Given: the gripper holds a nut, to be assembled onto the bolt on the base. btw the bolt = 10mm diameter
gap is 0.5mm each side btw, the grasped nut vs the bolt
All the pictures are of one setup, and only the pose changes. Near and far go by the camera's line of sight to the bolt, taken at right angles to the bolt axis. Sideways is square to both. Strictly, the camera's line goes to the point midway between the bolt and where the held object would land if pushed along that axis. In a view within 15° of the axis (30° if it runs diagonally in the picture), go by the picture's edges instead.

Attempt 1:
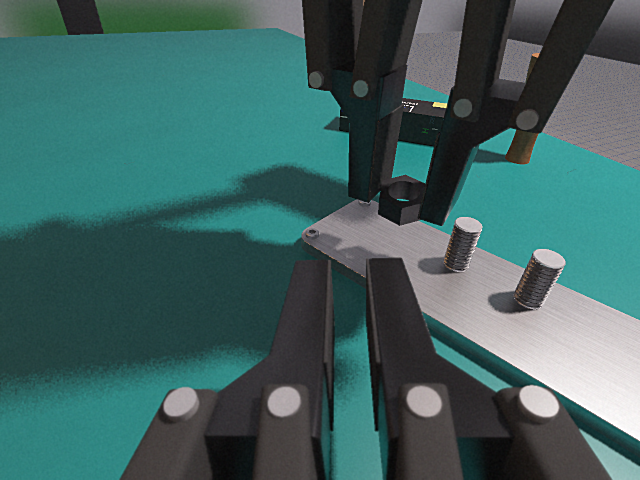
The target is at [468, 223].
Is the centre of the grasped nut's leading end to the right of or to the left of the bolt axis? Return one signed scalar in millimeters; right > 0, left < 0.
-24.1
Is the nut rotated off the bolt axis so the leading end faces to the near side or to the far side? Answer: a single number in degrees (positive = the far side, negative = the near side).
11.1
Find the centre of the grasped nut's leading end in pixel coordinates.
[401, 208]
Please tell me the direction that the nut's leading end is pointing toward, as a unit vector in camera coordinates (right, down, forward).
[0.06, 0.68, 0.73]

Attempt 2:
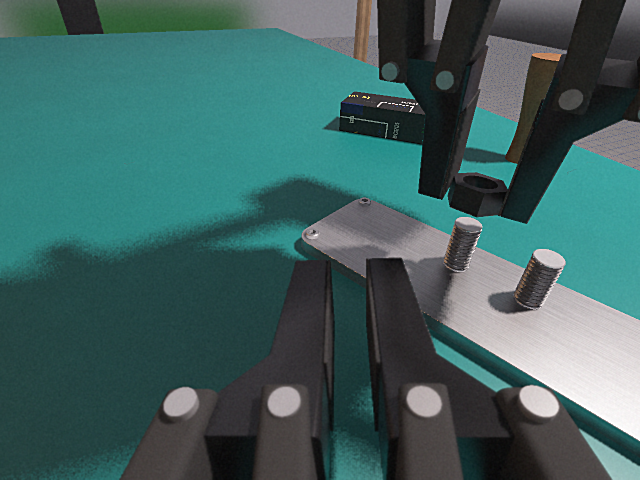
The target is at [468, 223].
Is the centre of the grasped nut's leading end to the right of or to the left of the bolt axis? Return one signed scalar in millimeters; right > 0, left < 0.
-0.6
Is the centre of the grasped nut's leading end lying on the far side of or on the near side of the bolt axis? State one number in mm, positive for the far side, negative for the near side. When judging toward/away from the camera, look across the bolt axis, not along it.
-5.3
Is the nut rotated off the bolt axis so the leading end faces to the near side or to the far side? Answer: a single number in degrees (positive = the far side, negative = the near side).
-5.7
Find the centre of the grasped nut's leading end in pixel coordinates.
[472, 205]
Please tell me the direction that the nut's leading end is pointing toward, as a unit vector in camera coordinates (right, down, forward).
[-0.07, 0.85, 0.53]

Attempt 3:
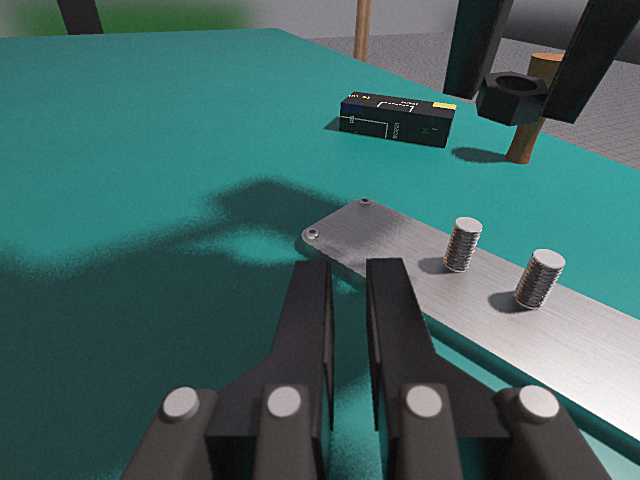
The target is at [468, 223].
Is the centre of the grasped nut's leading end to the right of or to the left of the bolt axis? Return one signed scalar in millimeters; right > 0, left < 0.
0.0
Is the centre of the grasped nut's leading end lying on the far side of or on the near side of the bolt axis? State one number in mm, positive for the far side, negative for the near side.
-2.9
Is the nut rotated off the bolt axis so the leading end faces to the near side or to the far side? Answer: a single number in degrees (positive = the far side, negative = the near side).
6.8
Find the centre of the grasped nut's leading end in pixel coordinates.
[504, 112]
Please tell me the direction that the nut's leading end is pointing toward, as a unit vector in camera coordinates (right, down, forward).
[-0.02, 0.72, 0.70]

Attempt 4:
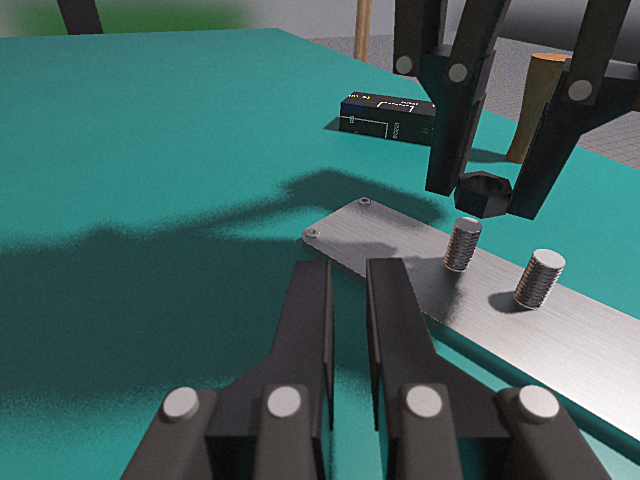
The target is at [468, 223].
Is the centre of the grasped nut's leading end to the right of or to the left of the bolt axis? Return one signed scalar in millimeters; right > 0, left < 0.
1.1
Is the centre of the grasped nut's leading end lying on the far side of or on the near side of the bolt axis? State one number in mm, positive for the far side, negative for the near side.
-1.9
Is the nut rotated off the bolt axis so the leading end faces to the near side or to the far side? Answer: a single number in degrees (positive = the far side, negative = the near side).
1.0
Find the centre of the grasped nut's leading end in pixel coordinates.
[478, 204]
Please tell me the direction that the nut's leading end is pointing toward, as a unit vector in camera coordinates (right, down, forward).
[-0.02, 0.79, 0.61]

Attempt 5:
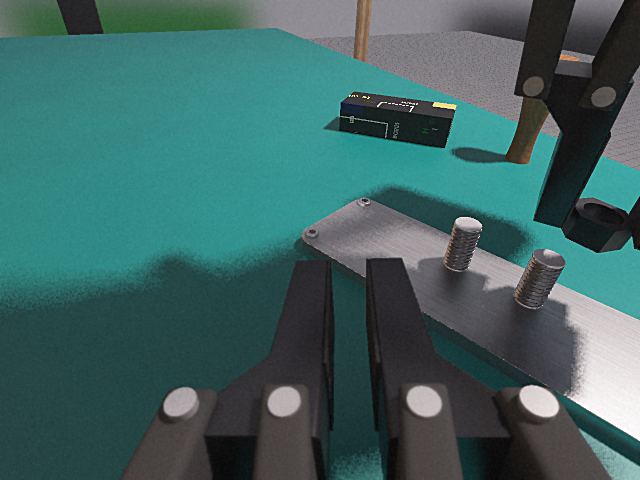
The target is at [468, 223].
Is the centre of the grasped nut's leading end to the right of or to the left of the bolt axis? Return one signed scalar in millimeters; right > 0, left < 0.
34.1
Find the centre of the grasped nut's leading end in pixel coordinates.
[587, 235]
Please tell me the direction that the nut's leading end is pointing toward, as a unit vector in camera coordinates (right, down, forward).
[-0.11, 0.76, 0.64]
